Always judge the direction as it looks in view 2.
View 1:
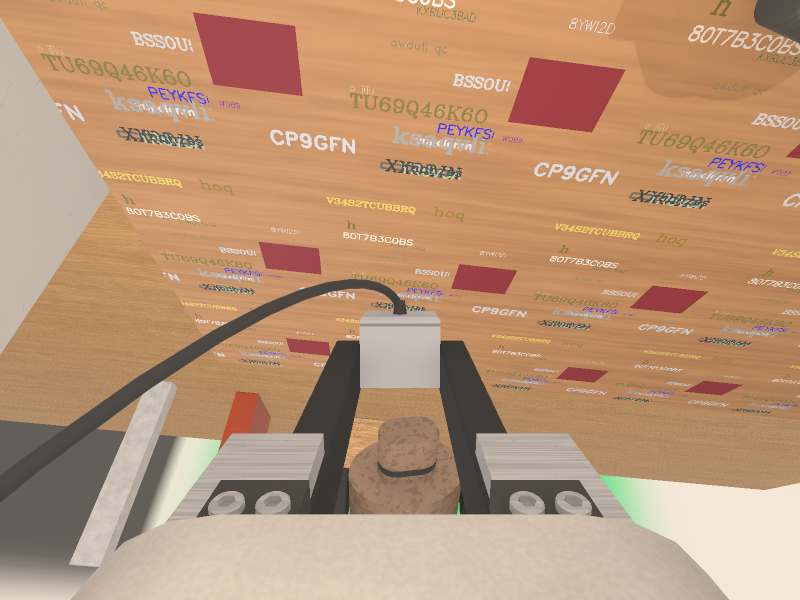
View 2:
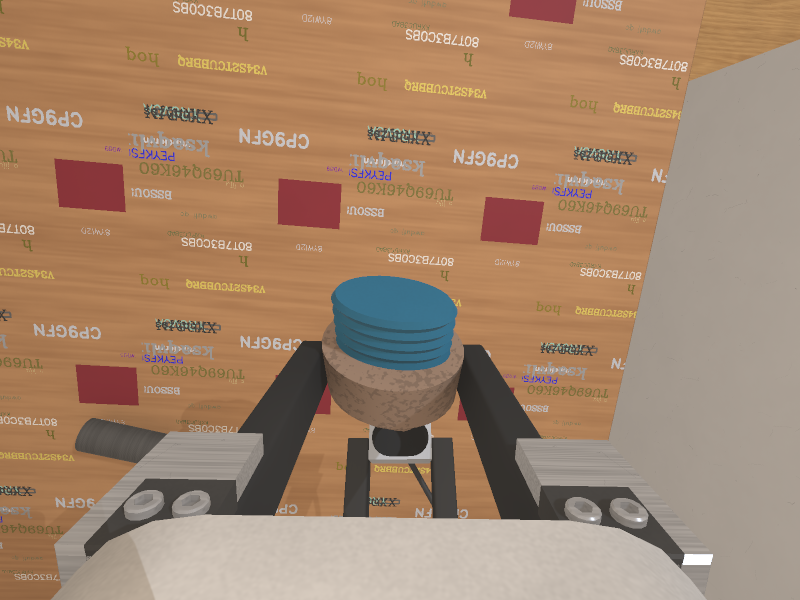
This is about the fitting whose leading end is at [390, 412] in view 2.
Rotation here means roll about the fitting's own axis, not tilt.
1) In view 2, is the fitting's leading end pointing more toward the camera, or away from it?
Away
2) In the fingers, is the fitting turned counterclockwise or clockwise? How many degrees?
Clockwise, 10°
